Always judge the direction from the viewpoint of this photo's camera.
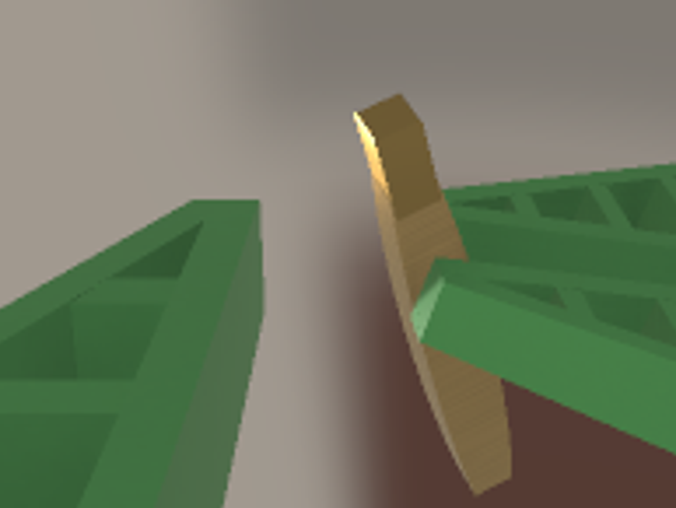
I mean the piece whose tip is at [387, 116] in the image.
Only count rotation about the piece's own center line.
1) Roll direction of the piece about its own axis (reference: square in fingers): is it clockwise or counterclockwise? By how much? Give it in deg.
10° counterclockwise
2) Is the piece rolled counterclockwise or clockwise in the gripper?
counterclockwise
